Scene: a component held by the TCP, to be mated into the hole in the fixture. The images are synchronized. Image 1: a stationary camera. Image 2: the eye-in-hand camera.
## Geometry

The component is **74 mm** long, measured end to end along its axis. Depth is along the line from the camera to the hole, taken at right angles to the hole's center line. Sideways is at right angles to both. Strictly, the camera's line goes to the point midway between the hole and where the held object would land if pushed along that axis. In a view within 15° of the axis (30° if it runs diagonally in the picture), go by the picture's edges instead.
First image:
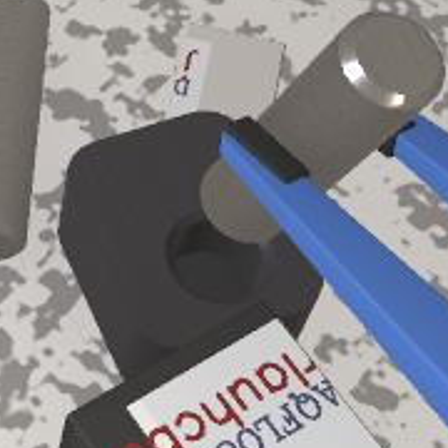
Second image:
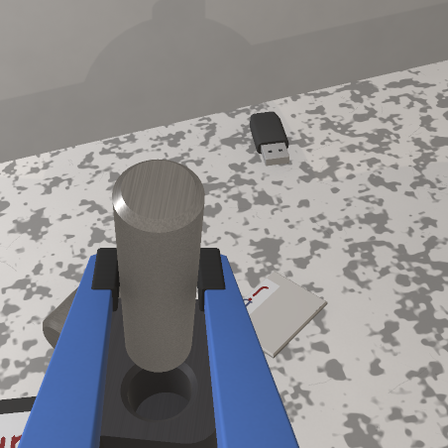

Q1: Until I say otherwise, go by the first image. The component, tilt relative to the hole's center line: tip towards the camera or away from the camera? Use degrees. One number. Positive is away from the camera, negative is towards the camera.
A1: 3
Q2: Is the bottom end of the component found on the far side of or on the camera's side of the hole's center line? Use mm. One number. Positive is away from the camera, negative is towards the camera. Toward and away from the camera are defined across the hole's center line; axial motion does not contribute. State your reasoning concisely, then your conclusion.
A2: The first image: tip at x=240, y=203, hole at x=219, y=255
The second image: tip at x=158, y=343, hole at x=158, y=387
Let g be the gap along the axis, d the offset away from the first image's camera, and s the offset to the right in the first image
s ≈ 0.4 mm
In the first image it looks 12.3 mm out along the axis: 0.49 g + 0.87 d = 12.3
In the second image it looks 2.2 mm across the axis (right is positive): 0.87 d + 0.49 s = 2.2
Solving: g = 21.0 mm, d = 2.3 mm
=> 2.3
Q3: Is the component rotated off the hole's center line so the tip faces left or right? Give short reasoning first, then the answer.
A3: Tip at x=240, y=203
50 mm back along its center line: x=338, y=110
If it were straight, that would be at x=286, y=78
The difference has a component of 60.2 px right
At about 5.44 px/mm, that's 60.2 / 5.44 = 11.1 mm
Its top leans asin(11.1 / 50) = 13° that way, so its tip points left
=> Left
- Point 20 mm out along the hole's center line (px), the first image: x=234, y=213
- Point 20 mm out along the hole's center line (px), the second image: x=152, y=349
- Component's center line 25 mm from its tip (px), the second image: x=158, y=302
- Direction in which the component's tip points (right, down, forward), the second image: [0.00, 0.60, 0.80]
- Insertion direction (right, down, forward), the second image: [0.10, 0.74, 0.66]
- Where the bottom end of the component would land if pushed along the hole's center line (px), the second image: x=165, y=384
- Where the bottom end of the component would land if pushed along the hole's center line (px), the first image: x=224, y=248
